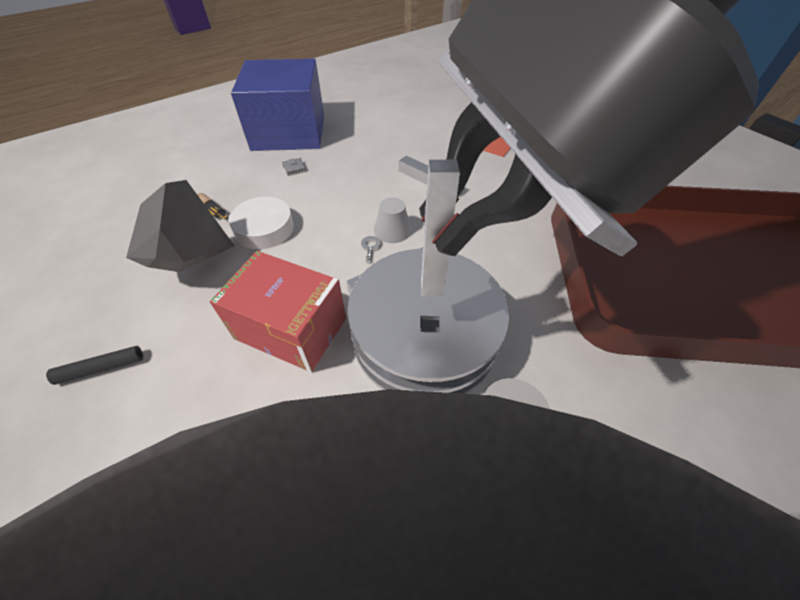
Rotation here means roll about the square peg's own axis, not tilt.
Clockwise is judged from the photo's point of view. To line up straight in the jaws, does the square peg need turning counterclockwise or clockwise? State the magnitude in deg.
17° counterclockwise
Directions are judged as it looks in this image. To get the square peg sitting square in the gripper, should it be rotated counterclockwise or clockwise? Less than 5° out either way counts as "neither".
Counterclockwise
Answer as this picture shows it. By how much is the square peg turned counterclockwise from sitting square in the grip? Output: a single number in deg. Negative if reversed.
-17
